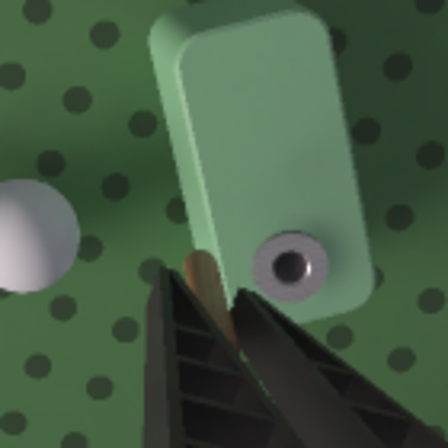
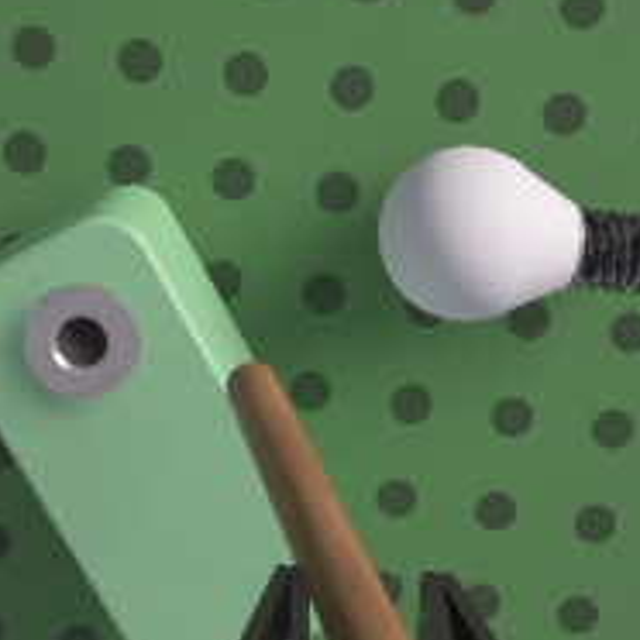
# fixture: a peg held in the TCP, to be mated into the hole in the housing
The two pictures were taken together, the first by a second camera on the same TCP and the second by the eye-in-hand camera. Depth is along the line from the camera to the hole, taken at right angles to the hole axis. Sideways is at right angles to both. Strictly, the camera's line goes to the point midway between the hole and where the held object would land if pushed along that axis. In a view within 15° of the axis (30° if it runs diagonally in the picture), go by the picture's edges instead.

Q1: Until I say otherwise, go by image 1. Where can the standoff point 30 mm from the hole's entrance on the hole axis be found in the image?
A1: [341, 331]
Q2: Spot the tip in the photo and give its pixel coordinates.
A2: [200, 265]
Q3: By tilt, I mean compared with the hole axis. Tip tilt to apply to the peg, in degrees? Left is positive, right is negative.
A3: +11°
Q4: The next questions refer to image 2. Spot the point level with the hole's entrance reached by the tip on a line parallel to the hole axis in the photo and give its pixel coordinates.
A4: [254, 351]
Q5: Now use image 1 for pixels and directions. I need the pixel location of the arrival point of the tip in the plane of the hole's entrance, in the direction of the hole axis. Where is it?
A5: [185, 239]
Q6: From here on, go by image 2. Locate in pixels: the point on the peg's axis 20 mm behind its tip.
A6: [286, 463]
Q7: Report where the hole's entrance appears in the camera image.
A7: [81, 343]
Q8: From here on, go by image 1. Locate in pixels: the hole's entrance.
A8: [291, 268]
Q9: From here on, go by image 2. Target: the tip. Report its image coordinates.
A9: [250, 384]
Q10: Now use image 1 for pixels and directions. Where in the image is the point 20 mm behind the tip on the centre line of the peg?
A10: [205, 288]
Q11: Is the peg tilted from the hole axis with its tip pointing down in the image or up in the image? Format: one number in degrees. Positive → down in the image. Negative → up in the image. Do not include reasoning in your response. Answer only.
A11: 10
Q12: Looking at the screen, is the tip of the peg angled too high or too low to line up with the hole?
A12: Too low
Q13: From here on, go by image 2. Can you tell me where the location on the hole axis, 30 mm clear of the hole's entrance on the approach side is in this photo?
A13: [34, 420]
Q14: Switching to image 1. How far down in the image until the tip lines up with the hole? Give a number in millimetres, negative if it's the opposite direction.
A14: 6.2
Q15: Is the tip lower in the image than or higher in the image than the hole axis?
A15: higher
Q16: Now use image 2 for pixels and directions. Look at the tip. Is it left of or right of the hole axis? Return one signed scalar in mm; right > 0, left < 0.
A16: 22.0
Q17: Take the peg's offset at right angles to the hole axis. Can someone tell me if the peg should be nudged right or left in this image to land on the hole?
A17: It should be nudged left.
